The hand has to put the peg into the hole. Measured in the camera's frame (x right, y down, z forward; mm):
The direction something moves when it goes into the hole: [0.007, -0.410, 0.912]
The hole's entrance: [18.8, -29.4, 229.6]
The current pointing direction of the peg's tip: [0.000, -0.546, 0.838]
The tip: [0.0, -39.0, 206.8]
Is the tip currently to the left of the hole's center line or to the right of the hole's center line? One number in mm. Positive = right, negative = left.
-18.7
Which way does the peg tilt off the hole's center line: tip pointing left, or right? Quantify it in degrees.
0 degrees
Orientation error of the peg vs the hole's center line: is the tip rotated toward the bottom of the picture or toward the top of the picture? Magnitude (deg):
up, 9 degrees
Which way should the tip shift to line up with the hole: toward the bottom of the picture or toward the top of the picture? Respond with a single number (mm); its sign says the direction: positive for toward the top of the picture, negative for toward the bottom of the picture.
-18.1
